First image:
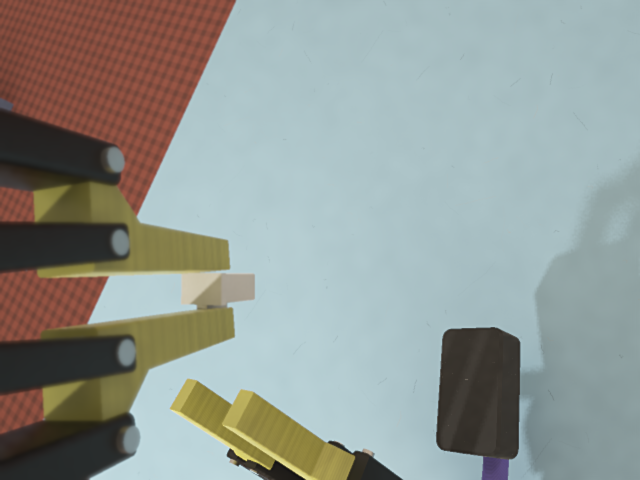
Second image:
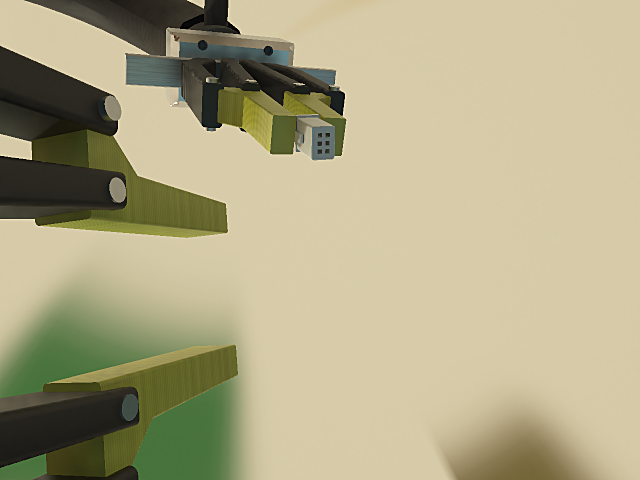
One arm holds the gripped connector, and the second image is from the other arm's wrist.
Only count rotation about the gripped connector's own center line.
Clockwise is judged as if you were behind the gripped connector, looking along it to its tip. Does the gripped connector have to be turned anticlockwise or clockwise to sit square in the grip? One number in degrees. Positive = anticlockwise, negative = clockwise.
+5
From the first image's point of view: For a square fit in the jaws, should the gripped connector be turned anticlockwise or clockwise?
Anticlockwise
